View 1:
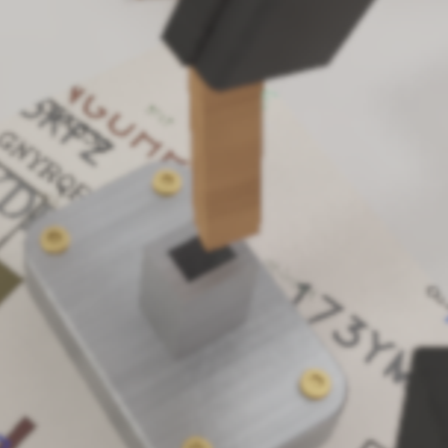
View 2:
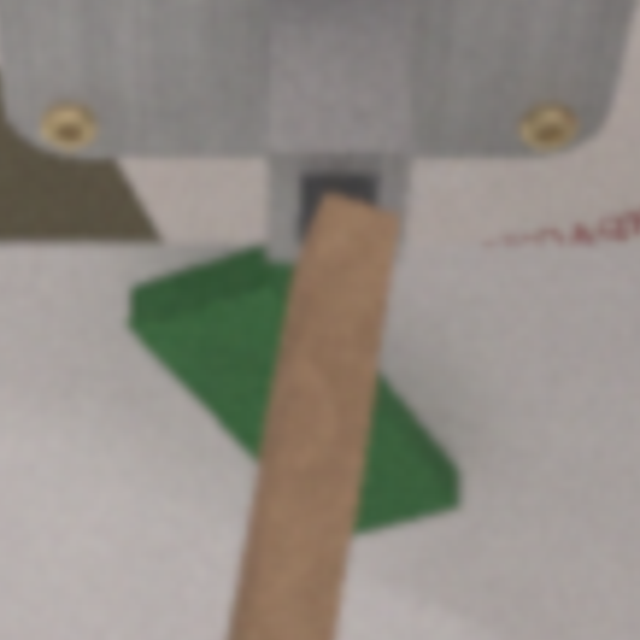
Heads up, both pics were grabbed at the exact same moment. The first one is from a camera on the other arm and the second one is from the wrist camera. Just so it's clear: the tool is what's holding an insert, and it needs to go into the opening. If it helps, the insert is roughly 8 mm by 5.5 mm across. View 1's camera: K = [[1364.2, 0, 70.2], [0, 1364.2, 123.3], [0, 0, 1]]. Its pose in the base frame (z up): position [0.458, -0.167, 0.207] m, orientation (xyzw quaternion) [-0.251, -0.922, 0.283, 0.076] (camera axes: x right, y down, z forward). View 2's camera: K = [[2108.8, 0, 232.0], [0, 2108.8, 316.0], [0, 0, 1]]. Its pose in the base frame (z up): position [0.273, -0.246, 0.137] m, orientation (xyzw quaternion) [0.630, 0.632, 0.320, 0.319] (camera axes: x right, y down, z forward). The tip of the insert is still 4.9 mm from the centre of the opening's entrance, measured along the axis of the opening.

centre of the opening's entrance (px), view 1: (201, 254)
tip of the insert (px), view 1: (226, 228)
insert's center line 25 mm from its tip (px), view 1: (225, 106)
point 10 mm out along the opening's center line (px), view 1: (207, 218)
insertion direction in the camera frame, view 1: [0.00, 0.56, 0.83]
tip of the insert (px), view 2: (348, 233)
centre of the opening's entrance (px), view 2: (338, 210)
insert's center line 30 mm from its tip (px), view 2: (286, 596)
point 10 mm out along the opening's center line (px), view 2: (342, 317)
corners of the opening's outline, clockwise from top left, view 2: (299, 173), (381, 173), (374, 244), (296, 244)
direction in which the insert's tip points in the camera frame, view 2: [0.16, -0.80, 0.58]
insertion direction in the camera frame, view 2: [0.00, -0.81, 0.59]
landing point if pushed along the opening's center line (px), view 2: (346, 181)
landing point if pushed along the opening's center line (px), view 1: (223, 246)

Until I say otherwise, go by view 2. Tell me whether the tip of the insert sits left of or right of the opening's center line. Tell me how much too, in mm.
right, 1 mm

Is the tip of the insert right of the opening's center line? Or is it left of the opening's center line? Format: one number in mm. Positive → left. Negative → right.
-1

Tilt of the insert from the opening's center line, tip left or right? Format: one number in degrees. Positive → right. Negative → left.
9

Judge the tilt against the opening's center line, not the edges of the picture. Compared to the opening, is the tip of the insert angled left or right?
Right.

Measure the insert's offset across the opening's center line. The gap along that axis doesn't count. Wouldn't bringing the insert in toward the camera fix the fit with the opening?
No

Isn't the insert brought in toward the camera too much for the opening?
Yes

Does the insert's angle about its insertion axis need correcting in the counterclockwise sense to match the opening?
Yes.

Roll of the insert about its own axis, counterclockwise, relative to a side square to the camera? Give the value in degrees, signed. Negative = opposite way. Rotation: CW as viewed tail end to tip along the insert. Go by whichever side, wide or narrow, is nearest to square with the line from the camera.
-10

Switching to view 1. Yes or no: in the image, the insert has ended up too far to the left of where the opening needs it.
No
